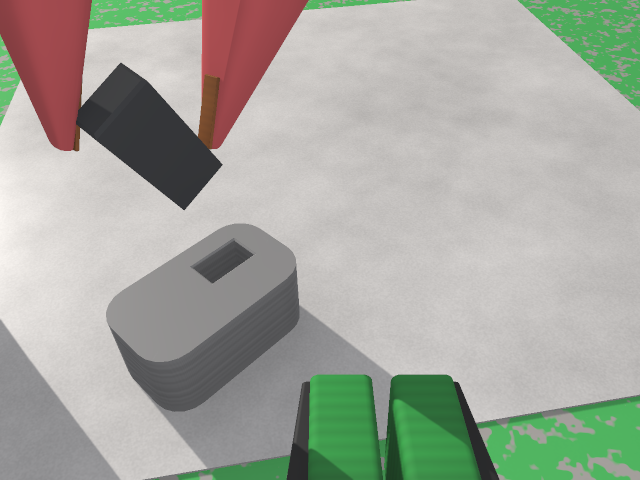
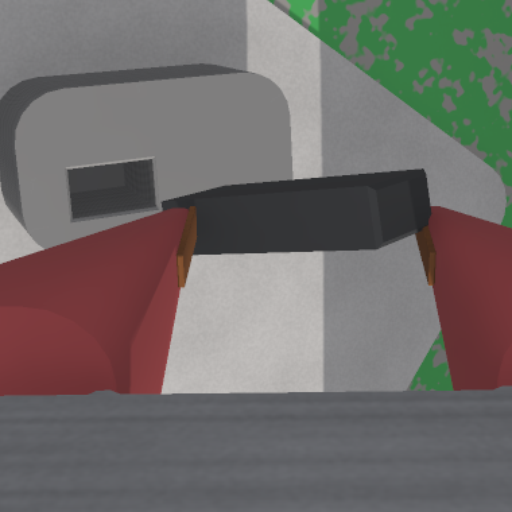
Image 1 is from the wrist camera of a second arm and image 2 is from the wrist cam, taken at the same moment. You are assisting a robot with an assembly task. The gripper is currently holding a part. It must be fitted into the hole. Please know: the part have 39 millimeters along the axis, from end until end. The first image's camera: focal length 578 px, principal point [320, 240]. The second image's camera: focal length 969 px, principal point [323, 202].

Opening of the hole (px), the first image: [223, 260]
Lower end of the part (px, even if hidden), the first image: [193, 180]
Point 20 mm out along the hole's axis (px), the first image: [213, 208]
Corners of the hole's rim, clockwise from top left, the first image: [192, 266], [233, 239], [253, 253], [212, 282]
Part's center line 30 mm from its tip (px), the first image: [130, 121]
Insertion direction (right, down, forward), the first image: [0.02, 0.73, 0.68]
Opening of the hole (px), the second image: [113, 189]
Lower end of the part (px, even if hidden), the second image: [195, 219]
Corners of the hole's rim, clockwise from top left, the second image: [68, 169], [153, 159], [156, 207], [73, 219]
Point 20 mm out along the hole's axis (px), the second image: [144, 211]
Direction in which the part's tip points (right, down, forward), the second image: [-0.81, 0.05, 0.58]
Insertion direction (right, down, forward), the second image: [-0.45, -0.20, 0.87]
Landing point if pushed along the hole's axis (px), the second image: [137, 182]
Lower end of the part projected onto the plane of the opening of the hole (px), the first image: [212, 269]
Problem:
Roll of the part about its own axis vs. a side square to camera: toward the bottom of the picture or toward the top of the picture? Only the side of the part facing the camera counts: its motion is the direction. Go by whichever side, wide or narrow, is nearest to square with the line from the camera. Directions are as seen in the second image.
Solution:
Down
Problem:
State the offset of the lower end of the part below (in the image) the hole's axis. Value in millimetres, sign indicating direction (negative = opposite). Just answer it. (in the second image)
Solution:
-1
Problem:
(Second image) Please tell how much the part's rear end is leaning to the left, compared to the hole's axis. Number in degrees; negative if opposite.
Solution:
-28
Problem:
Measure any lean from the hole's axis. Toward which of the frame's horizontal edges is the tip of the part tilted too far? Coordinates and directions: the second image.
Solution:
Toward the bottom edge
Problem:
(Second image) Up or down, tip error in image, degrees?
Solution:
Down 10°
